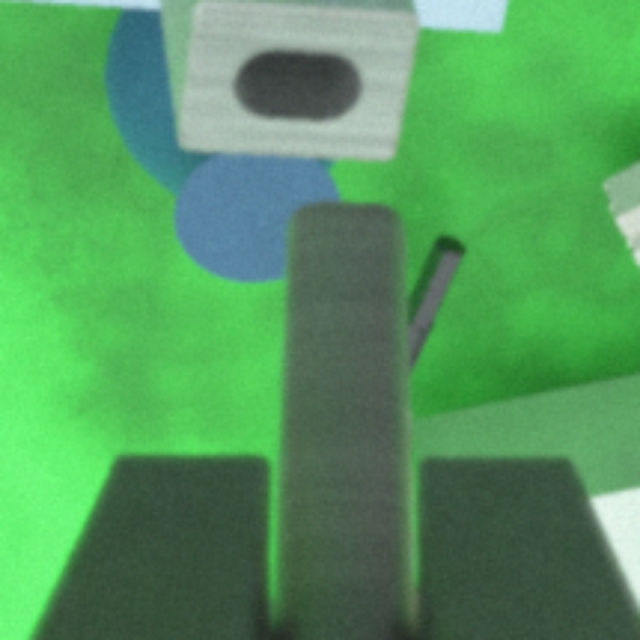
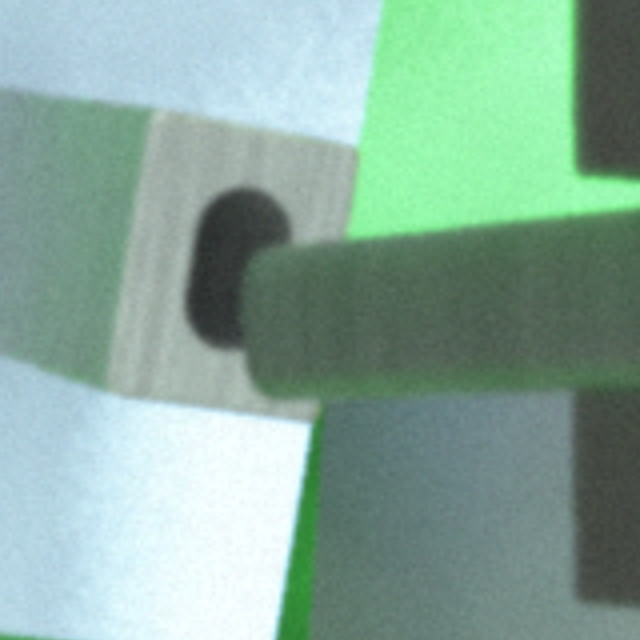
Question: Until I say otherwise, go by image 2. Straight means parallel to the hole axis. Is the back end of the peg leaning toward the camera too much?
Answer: No

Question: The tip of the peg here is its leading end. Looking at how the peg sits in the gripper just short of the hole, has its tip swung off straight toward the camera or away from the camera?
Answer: Its tip has swung 4° toward the camera.

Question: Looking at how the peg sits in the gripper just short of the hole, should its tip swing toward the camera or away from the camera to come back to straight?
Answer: Its tip should swing 4° away from the camera.

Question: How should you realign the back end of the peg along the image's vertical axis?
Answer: Tilt it down

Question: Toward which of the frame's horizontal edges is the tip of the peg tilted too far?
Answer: Toward the bottom edge

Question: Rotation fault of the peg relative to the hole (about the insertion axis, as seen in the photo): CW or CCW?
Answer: CCW

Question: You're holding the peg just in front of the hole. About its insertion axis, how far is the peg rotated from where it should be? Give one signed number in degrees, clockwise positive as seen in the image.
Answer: -8°

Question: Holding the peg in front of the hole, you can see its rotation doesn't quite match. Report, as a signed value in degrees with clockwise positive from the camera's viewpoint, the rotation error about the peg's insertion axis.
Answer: -8 degrees

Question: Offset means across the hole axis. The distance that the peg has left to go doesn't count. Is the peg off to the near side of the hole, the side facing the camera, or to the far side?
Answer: near

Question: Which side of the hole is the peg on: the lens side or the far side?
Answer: the lens side

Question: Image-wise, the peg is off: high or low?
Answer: Low
